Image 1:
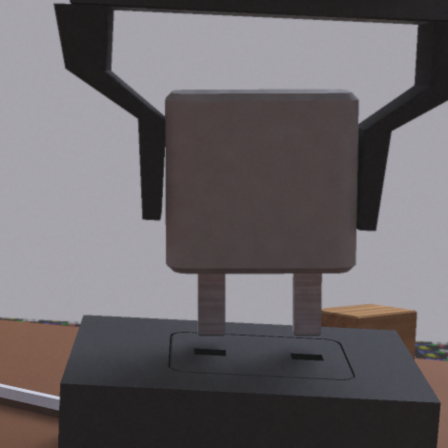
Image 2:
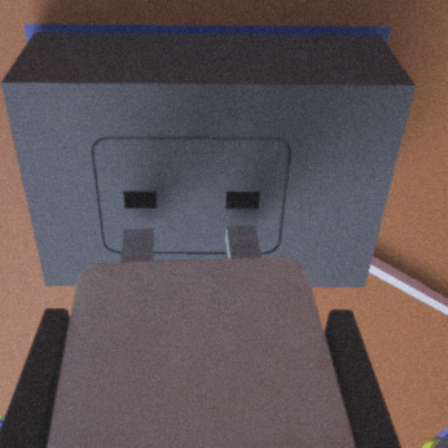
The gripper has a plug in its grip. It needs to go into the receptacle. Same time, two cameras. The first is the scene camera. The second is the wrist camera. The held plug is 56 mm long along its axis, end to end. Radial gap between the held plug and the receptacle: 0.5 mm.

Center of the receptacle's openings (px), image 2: (191, 199)
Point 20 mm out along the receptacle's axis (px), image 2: (189, 270)

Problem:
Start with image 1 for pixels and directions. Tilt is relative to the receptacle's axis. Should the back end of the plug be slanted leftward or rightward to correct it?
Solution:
It should be slanted rightward.
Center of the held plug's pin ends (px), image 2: (190, 232)
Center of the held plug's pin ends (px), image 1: (259, 334)

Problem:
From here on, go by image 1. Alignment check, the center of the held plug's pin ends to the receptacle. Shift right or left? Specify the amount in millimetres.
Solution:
0 mm

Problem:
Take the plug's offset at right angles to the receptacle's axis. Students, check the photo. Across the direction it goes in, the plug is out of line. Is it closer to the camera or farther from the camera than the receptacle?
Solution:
Farther

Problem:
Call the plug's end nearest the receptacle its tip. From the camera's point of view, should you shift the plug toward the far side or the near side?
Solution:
The near side
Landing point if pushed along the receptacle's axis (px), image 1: (258, 346)
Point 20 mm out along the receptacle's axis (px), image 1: (263, 268)
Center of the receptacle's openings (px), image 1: (258, 354)

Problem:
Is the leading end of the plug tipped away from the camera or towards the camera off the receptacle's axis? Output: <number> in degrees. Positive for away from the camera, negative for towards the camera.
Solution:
-1

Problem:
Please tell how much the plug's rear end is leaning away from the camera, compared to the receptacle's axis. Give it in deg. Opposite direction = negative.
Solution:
+1
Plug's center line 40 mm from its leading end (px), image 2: (198, 414)
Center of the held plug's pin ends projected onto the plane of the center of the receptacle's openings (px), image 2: (190, 223)
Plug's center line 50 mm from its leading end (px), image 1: (260, 118)
